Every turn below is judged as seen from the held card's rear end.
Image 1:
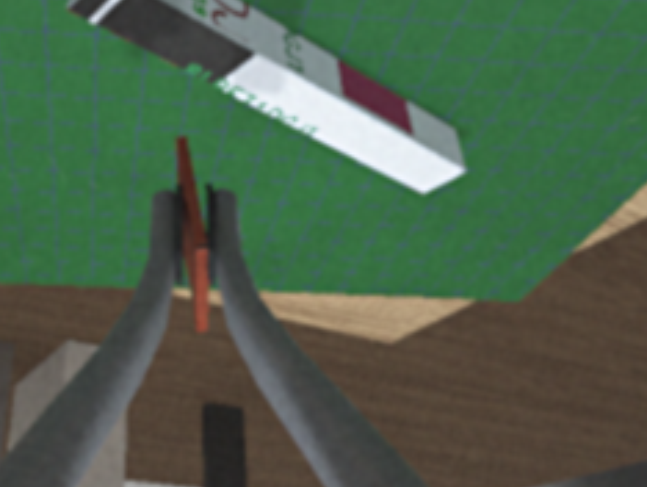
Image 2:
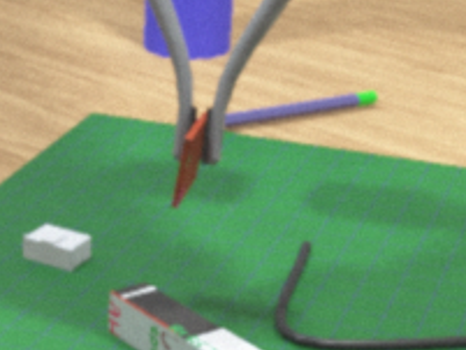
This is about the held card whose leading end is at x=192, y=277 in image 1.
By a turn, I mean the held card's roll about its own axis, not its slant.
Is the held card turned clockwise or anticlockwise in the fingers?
anticlockwise
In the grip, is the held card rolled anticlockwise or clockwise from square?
anticlockwise
